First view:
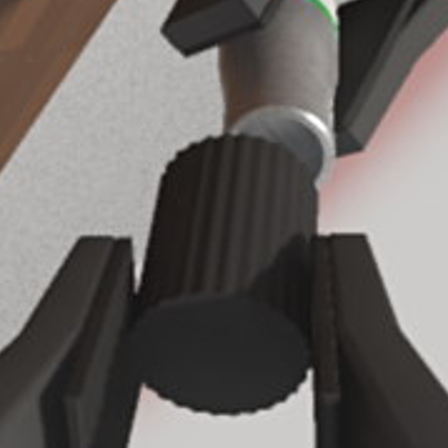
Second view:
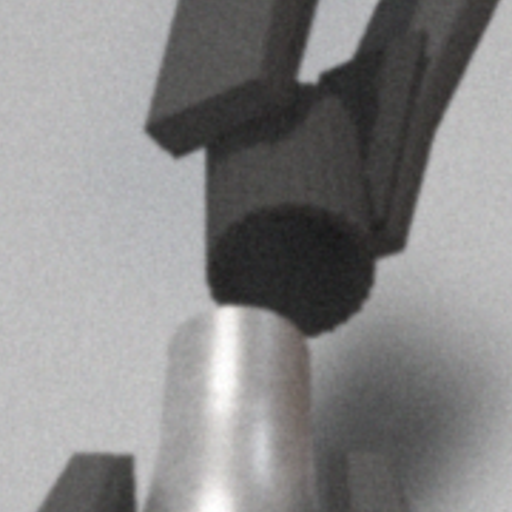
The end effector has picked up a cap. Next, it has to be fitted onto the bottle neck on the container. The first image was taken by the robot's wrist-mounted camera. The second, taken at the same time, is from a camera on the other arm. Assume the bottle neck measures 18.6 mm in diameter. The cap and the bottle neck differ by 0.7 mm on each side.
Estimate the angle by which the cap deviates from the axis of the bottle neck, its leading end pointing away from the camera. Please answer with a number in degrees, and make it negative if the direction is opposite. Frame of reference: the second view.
-6.1

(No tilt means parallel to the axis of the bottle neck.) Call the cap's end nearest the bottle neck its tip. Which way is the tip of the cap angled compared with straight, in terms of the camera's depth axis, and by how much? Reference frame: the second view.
Toward the camera, 6.1°

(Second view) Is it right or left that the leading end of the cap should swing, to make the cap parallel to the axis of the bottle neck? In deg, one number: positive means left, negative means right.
2.8

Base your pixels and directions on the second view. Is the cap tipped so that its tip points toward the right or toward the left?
Its tip points toward the right.

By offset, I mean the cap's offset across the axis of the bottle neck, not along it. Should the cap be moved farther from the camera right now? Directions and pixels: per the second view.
No

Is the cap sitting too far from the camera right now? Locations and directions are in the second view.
Yes
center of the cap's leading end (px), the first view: x=238, y=197
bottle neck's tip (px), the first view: x=277, y=157
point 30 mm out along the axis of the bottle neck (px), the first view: x=276, y=271
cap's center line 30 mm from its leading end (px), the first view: x=220, y=347
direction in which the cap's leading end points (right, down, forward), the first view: [0.04, -0.71, 0.70]
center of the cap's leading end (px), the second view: x=291, y=275
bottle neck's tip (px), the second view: x=239, y=356
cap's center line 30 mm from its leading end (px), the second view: x=282, y=154
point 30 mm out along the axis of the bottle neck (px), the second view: x=246, y=201
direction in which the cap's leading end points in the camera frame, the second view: [0.05, 0.74, -0.67]
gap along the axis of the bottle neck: 17 mm
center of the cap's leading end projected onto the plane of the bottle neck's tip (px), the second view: x=290, y=368
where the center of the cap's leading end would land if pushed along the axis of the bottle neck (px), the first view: x=242, y=137
